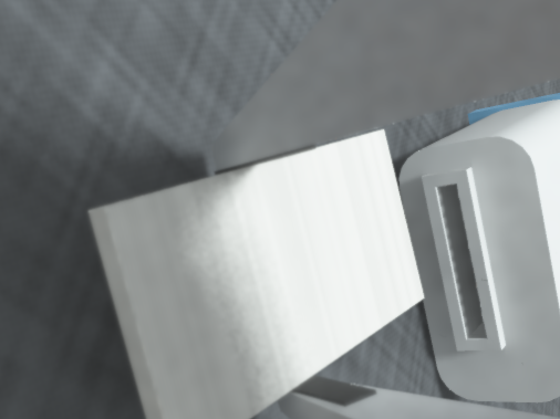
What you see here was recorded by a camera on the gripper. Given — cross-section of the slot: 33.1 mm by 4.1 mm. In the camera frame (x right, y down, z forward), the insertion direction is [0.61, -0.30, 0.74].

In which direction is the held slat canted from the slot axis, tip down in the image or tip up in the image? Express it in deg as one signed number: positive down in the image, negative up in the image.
3
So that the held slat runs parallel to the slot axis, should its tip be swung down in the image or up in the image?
Up
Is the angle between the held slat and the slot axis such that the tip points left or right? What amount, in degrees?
Right, 1 deg
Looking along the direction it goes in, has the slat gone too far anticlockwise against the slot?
Yes
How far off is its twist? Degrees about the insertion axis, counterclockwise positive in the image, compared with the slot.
+3
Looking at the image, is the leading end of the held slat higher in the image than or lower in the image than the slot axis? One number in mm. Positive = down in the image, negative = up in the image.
-15
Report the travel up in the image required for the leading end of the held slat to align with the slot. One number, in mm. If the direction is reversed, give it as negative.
-15
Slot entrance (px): [461, 263]
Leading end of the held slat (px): [397, 215]
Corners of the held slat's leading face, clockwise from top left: [369, 133], [384, 129], [424, 297], [409, 299]
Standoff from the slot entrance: 21 mm
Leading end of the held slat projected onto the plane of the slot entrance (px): [439, 189]
